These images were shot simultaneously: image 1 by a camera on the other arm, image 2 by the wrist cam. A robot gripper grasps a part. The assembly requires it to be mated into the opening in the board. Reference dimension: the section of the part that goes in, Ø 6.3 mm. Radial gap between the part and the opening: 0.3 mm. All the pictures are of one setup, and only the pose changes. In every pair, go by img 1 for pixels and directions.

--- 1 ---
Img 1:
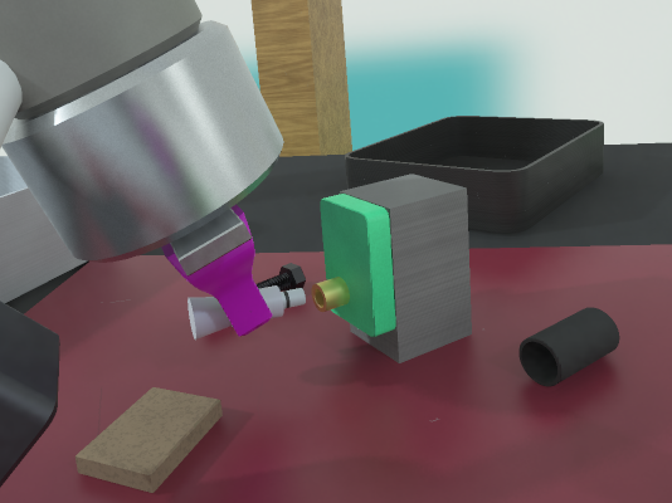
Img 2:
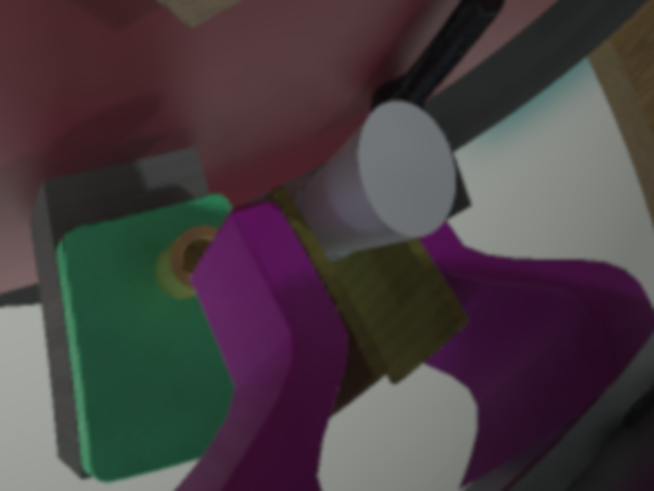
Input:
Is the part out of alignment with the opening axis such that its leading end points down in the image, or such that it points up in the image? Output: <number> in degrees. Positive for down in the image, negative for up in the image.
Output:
6
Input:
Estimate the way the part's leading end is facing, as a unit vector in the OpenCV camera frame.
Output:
[0.95, -0.13, 0.29]
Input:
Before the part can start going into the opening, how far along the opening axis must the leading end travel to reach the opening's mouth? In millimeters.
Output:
6.8 mm

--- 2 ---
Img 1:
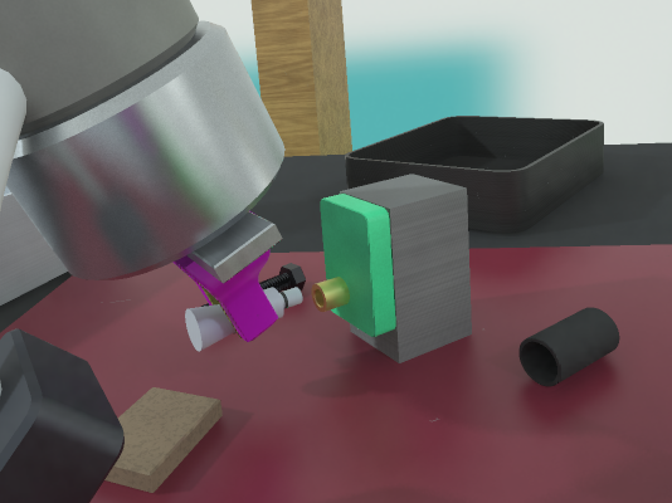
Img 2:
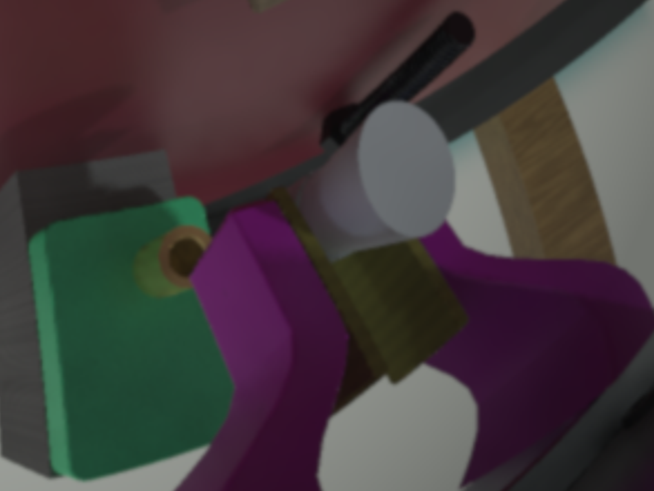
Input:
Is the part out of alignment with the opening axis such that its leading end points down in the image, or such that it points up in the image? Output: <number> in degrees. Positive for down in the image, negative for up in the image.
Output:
-1
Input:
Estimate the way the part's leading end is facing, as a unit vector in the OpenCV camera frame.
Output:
[0.87, -0.20, 0.46]
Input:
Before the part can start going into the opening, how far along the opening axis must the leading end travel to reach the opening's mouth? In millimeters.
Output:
8.5 mm

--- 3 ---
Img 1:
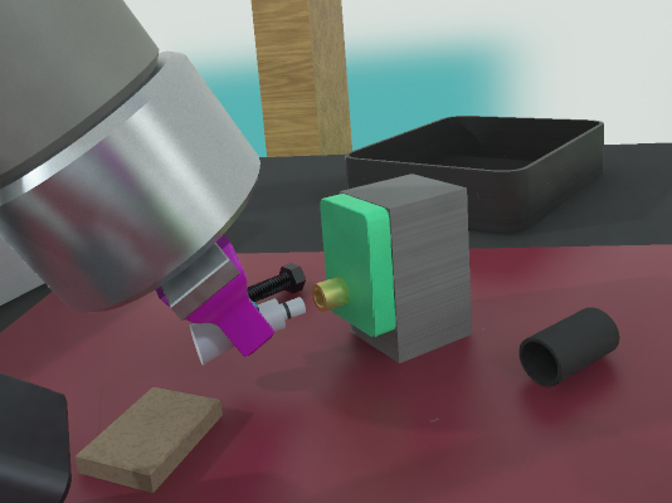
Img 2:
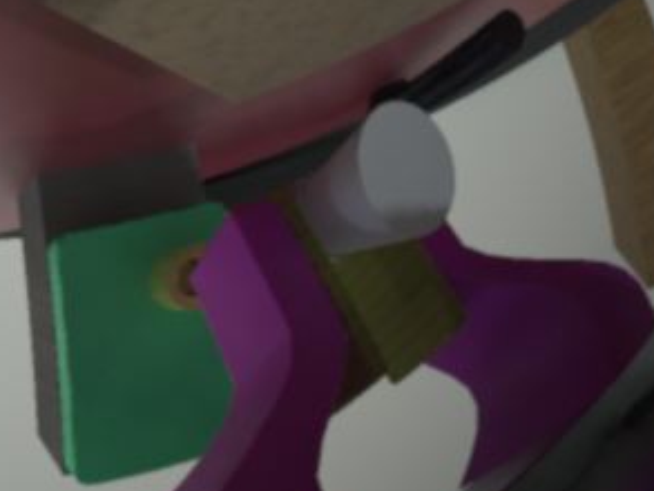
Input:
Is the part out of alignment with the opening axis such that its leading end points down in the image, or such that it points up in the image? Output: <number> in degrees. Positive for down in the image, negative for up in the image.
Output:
-2
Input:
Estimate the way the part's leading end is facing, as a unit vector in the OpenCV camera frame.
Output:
[0.92, -0.28, 0.28]
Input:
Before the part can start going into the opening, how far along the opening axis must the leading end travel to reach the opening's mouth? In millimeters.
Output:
6.6 mm
